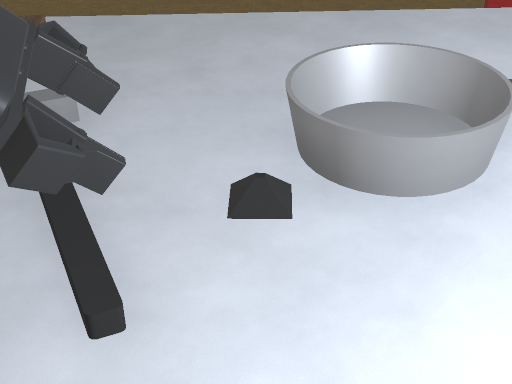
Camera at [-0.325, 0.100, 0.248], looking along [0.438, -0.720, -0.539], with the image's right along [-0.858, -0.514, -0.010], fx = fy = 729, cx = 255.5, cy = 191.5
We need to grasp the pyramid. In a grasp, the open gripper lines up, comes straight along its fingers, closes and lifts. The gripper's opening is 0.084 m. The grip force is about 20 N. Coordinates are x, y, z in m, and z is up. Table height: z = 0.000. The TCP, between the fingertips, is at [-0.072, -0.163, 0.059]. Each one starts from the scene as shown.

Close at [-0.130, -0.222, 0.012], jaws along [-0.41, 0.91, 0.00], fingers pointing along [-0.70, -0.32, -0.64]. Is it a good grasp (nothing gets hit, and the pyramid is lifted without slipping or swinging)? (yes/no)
no

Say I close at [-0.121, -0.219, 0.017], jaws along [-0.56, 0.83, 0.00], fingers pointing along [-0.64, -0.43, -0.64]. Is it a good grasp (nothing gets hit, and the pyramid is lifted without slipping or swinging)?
No

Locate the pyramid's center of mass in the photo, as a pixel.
[260, 193]

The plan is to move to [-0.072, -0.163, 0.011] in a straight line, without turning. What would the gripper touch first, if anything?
The hammer

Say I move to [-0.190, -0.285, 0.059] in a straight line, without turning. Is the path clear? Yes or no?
Yes
